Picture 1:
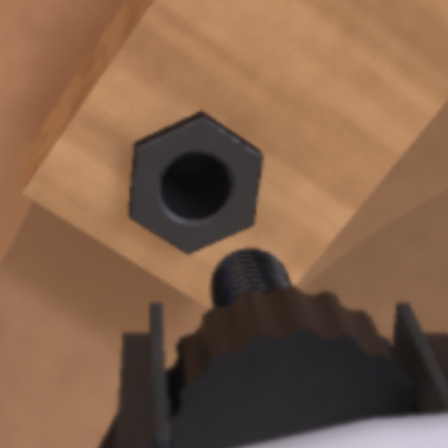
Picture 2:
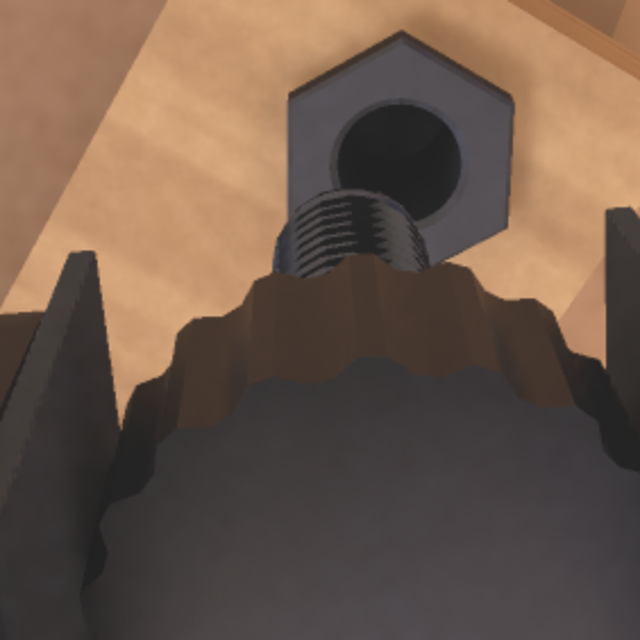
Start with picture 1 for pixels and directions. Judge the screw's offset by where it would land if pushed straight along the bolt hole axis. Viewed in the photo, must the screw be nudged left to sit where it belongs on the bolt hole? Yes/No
Yes
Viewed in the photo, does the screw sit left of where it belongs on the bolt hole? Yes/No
No
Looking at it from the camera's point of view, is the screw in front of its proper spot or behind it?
behind
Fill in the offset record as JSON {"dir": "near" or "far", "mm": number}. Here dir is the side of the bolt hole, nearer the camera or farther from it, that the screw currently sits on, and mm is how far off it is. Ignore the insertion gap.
{"dir": "far", "mm": 3.4}
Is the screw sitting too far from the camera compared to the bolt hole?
Yes
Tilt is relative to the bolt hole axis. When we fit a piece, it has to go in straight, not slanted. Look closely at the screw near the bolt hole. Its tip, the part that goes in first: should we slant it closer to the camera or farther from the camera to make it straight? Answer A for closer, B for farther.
A
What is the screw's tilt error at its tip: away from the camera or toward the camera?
The tip is off by 3° away from the camera.
